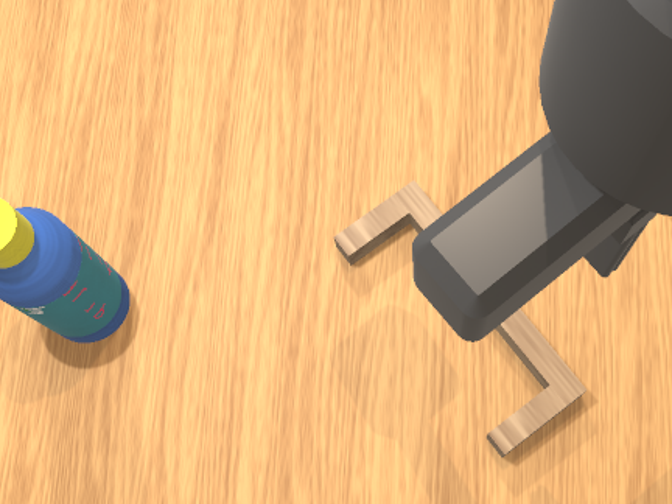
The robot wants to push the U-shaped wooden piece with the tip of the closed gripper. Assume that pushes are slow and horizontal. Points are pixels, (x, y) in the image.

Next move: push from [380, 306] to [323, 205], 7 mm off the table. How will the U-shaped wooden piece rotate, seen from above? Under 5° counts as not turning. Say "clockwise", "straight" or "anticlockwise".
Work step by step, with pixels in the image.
In the image, it goes mostly up.
The center of mass is at [472, 304].
The push's line passes left of the center of mass.
Pushing up, left of the center of mass, turns it clockwise.
Answer: clockwise
